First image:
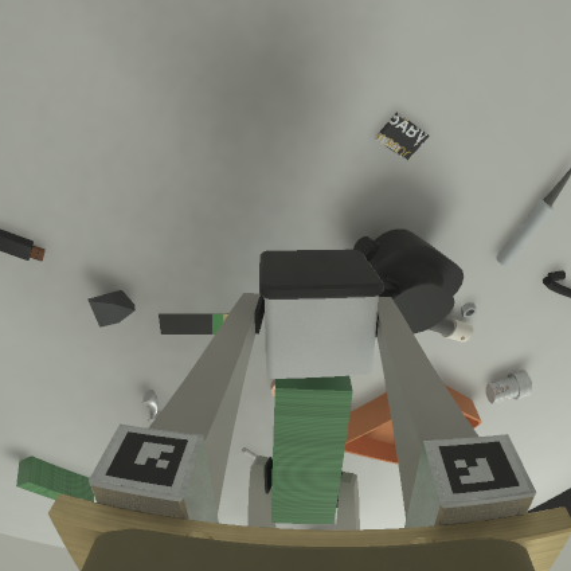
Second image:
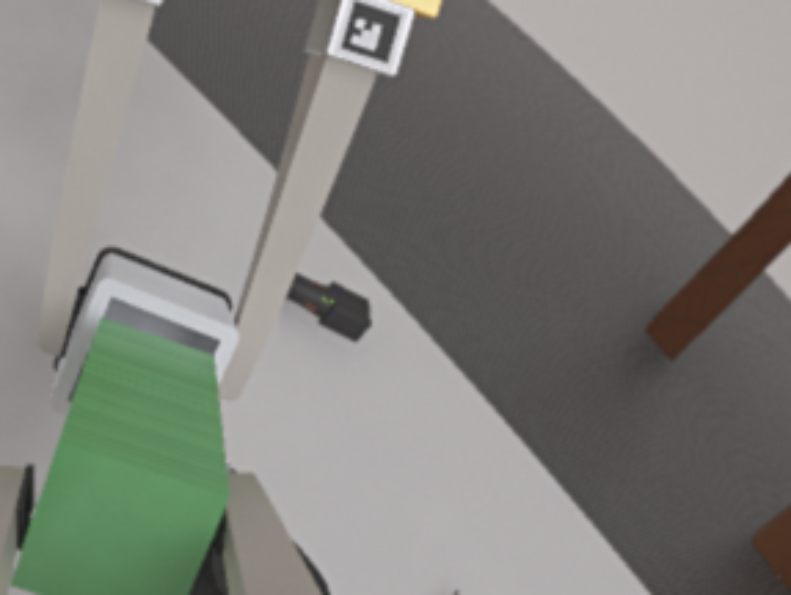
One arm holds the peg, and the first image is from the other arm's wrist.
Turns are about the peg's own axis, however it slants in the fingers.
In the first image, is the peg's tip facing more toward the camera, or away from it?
Toward
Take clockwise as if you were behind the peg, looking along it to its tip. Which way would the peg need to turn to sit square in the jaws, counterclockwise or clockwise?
Counterclockwise
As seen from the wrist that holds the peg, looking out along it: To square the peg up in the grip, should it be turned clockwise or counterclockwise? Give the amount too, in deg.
Counterclockwise, 17.1°
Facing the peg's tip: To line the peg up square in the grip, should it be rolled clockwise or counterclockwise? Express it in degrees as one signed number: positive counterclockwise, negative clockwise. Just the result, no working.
-17.1
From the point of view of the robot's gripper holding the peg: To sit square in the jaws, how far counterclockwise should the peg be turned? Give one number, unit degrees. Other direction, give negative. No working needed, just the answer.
+17.1
